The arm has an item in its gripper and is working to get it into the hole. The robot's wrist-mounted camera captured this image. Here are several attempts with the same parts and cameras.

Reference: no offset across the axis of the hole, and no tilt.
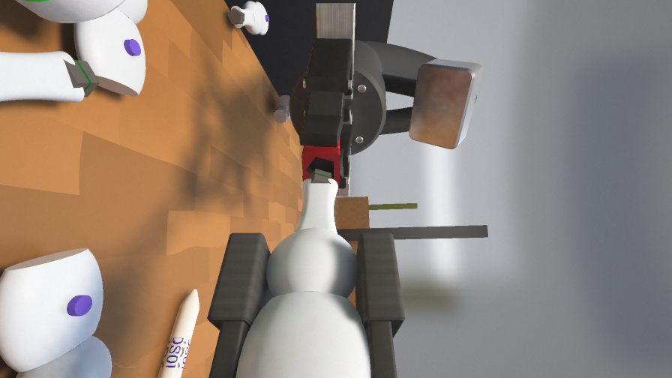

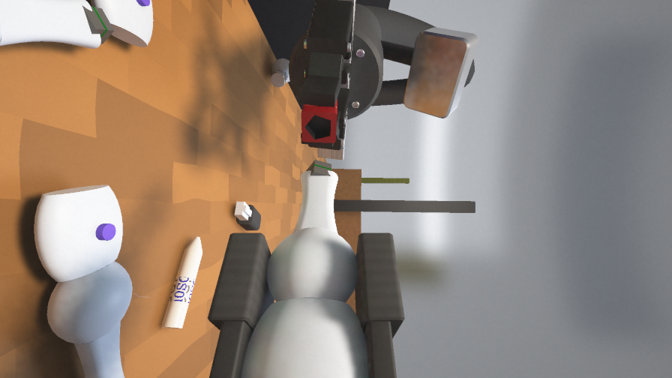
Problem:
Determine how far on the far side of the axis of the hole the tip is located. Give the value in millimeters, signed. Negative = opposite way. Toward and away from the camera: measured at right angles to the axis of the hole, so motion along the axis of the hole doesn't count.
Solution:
4
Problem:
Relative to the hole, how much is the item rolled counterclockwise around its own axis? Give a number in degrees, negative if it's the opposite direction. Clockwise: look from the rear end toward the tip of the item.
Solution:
2.5
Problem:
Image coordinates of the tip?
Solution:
(319, 170)
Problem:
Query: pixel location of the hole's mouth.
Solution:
(319, 127)
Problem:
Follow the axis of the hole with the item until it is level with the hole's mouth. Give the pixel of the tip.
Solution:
(322, 136)

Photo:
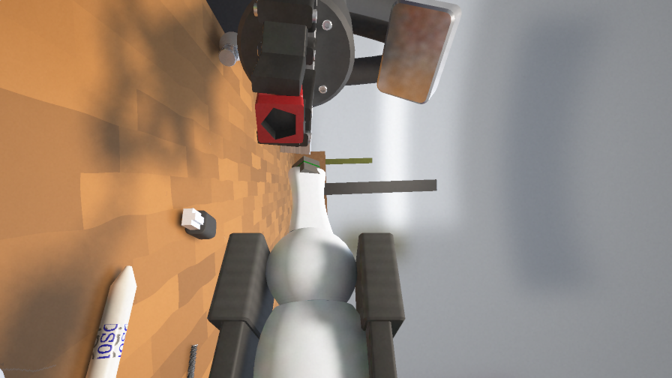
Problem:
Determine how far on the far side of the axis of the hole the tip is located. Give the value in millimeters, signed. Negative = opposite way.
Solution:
18
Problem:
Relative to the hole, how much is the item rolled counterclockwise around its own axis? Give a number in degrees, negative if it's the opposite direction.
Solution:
-5.6
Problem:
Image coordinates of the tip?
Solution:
(306, 166)
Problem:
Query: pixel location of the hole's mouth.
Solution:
(280, 124)
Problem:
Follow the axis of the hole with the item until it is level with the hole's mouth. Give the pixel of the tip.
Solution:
(306, 164)

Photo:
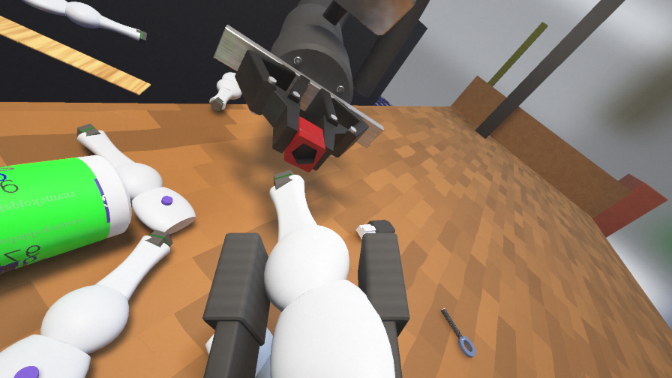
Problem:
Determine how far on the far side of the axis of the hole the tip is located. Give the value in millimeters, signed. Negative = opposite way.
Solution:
-5
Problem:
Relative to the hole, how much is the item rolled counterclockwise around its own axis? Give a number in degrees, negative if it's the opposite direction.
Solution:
-27.6
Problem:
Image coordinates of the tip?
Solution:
(285, 181)
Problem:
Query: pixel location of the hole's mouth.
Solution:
(304, 155)
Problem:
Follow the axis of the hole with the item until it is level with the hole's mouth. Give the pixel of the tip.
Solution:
(287, 145)

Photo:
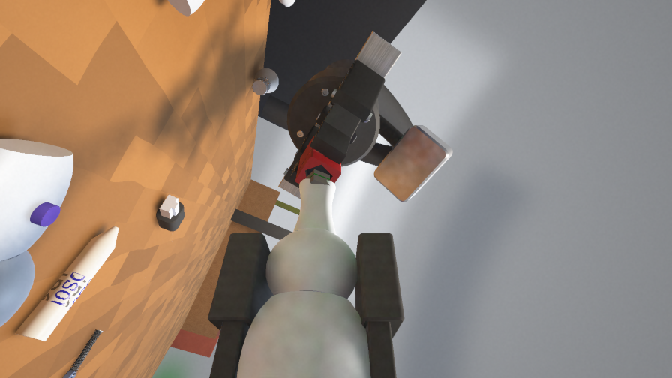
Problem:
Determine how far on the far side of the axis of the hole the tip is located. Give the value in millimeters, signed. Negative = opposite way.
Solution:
-6
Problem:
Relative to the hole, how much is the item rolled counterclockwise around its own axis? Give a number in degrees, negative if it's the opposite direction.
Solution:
25.0
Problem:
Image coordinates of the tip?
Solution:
(317, 180)
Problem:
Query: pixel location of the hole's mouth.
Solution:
(318, 177)
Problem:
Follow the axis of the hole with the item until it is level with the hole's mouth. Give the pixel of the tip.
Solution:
(319, 166)

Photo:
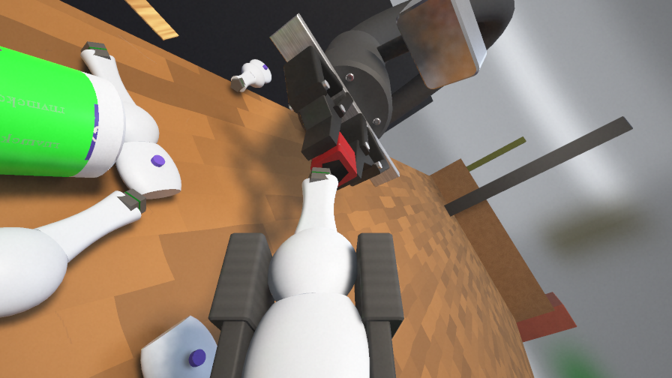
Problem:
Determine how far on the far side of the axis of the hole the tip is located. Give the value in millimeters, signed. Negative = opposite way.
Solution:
-5
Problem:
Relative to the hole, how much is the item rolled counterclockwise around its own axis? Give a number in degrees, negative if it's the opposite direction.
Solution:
-20.5
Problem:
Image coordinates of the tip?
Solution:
(320, 177)
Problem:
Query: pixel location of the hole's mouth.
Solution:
(333, 171)
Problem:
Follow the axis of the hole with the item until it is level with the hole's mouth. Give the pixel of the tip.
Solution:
(321, 162)

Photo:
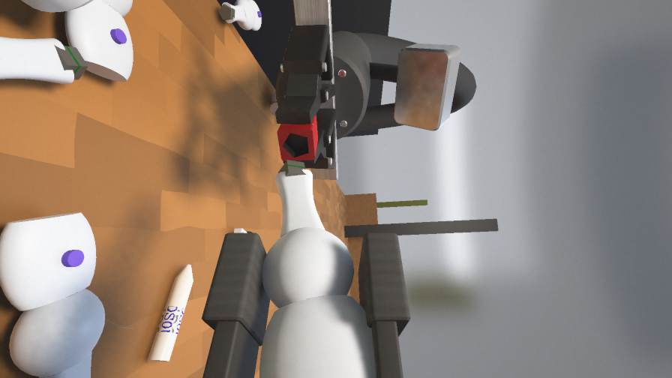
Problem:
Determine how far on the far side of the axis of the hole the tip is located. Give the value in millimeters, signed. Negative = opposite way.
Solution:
-1
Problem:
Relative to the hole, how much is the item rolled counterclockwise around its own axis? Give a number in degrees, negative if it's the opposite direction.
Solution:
-2.4
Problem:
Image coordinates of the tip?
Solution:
(292, 170)
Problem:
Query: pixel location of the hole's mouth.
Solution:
(296, 145)
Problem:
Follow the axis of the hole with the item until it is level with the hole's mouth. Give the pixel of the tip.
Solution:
(299, 144)
